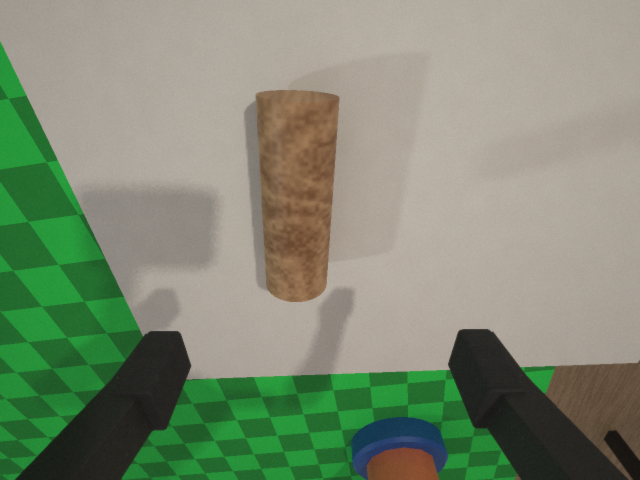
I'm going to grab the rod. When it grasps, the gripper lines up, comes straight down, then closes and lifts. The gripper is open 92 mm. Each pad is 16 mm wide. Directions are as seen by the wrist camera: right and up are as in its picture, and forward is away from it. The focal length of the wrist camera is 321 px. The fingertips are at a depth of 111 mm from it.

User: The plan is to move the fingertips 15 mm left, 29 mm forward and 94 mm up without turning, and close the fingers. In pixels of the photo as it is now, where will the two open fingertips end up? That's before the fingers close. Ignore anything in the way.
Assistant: [181, 111] and [390, 111]

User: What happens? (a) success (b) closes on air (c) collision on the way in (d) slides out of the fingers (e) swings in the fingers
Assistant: a

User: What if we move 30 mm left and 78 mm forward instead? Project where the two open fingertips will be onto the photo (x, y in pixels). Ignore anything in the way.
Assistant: [191, 304] and [347, 303]

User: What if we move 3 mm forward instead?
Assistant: [190, 346] and [448, 344]
